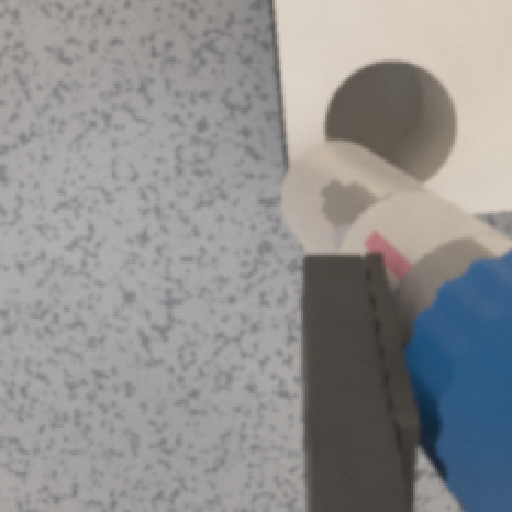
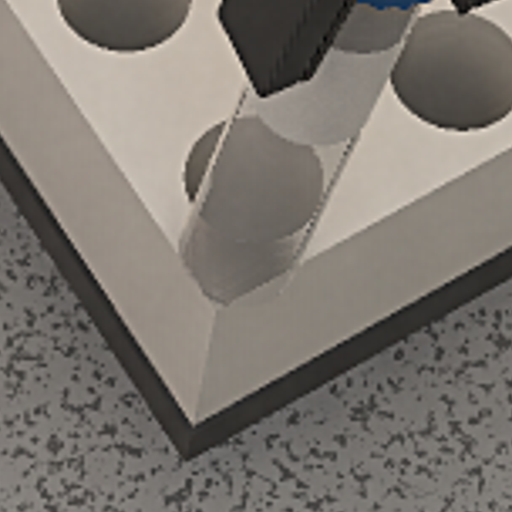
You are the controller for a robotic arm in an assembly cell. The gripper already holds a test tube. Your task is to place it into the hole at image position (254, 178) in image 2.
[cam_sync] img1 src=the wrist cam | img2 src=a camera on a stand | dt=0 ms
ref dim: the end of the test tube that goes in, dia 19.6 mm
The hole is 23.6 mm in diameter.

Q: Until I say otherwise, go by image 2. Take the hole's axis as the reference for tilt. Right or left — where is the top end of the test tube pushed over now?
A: It is pushed over to the right.
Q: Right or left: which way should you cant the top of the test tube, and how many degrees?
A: Left, 7 degrees
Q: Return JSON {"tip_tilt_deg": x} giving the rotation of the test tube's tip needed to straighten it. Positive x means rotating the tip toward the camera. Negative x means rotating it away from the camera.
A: {"tip_tilt_deg": -5}
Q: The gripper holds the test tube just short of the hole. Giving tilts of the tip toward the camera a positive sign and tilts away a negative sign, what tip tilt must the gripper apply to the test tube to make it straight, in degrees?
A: -5°
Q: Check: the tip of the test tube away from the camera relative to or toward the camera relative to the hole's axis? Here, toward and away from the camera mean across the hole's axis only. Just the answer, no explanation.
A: Toward
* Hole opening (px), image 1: (390, 127)
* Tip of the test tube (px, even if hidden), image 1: (334, 194)
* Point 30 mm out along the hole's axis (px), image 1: (410, 150)
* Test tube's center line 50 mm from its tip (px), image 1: (406, 261)
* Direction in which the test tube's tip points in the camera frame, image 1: [-0.15, -0.20, 0.97]
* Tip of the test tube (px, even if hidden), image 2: (235, 256)
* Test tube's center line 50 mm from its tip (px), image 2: (306, 98)
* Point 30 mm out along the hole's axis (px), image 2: (271, 94)
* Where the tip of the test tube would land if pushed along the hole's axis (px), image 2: (234, 260)
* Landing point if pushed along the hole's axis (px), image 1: (334, 193)
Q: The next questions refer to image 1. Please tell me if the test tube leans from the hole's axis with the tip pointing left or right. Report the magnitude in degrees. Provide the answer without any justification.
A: Left, 8°
